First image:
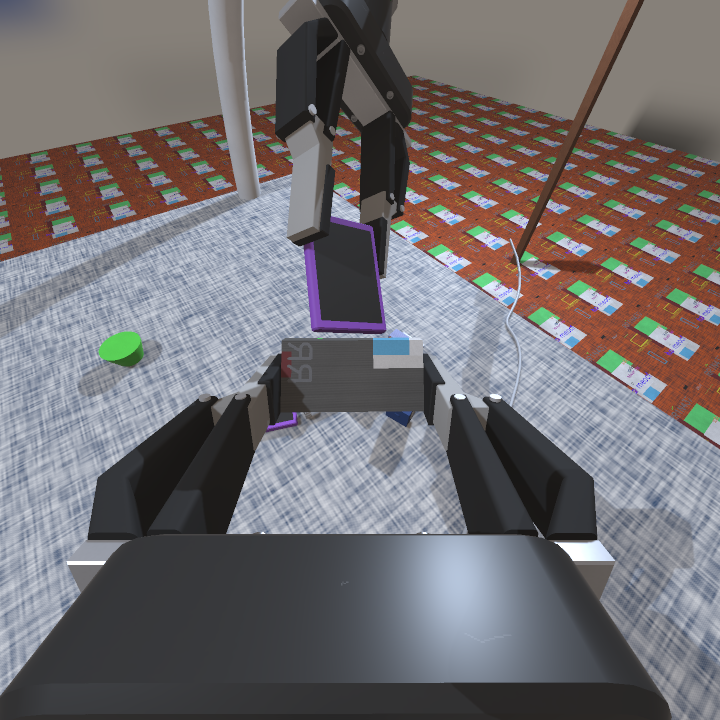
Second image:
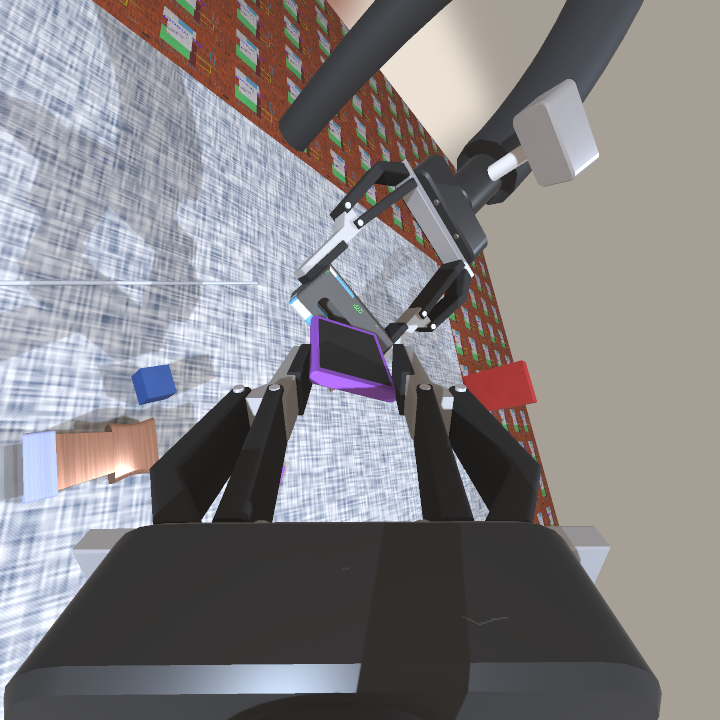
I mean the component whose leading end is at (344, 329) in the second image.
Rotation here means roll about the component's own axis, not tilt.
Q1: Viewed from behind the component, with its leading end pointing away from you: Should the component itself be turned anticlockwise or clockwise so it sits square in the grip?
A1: Anticlockwise

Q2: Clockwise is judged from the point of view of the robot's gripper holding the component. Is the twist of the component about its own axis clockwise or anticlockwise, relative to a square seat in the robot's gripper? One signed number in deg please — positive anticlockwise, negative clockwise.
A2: -22
